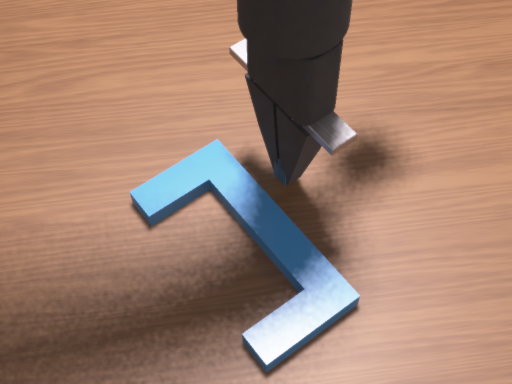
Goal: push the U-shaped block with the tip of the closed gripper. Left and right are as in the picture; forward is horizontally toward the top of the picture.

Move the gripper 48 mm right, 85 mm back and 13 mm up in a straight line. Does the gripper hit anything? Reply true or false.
false
